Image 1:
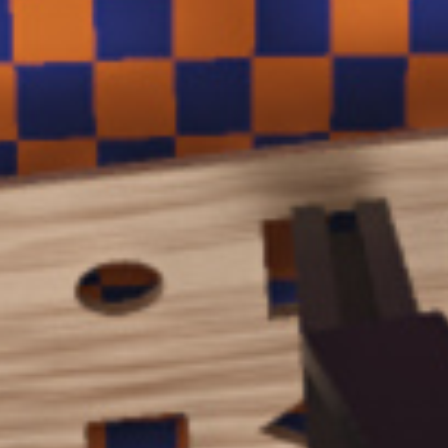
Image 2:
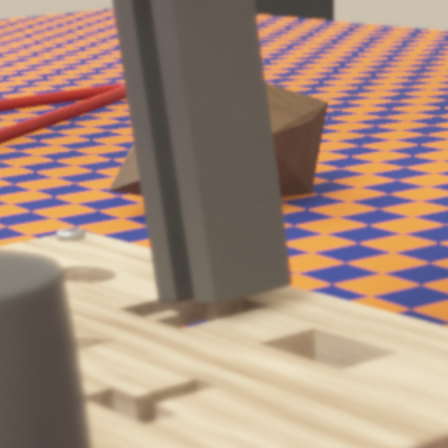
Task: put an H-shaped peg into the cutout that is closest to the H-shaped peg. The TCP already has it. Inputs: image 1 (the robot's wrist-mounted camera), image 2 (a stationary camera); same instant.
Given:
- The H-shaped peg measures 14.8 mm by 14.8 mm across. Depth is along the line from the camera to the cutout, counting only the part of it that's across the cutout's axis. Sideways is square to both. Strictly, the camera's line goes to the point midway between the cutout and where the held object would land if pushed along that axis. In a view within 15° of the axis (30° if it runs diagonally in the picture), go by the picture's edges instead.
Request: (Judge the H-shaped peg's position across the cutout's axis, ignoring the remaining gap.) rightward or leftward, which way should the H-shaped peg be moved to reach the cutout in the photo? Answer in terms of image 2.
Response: leftward
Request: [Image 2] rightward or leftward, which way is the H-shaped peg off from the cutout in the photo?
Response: rightward
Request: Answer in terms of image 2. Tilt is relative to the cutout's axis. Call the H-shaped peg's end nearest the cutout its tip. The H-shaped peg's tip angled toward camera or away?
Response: toward
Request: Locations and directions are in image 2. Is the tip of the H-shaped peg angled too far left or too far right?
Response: Too far right
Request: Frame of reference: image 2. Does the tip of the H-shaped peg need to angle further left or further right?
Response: Further left
